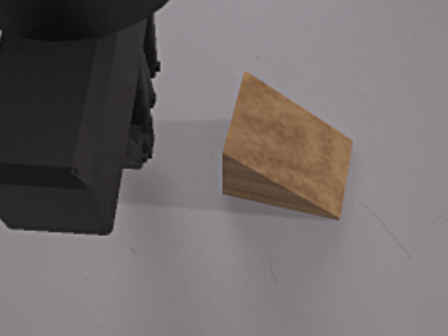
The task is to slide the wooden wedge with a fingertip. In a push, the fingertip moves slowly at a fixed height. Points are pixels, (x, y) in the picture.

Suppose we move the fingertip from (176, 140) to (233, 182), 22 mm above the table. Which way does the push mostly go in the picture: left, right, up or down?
right

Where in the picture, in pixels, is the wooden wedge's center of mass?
(274, 150)

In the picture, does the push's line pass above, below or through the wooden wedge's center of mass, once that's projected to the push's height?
Below it

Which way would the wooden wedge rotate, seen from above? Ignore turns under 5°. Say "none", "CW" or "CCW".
CCW
